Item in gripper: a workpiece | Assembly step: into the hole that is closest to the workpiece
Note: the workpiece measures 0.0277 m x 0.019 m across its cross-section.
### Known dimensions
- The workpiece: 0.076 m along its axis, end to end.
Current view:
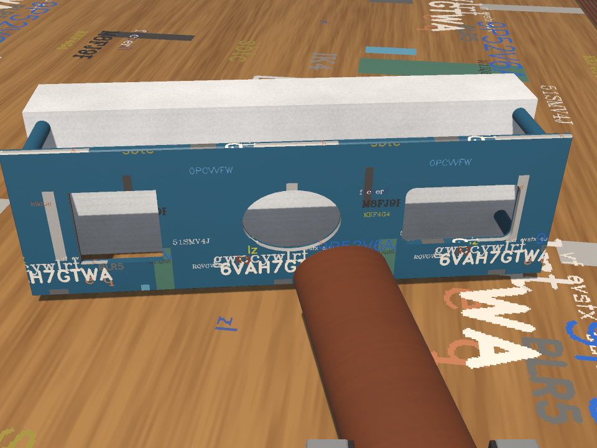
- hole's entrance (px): (292, 221)
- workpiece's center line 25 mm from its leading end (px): (363, 332)
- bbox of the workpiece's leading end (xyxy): [293, 245, 386, 298]
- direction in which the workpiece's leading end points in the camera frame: [-0.19, -0.56, 0.81]
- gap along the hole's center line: 26.9 mm
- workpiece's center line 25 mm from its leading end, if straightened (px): (353, 330)
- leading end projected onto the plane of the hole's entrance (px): (329, 222)
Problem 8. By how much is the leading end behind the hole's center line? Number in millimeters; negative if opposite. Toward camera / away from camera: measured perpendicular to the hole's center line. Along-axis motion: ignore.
2.9
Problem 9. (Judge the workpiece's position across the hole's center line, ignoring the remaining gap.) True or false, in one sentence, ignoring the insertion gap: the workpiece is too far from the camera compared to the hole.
True, it is too far from the camera.
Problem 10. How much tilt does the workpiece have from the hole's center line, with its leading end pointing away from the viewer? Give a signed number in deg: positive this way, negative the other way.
-3
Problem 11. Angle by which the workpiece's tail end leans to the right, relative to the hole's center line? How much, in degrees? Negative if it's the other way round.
6
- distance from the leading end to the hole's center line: 11.9 mm
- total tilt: 7°
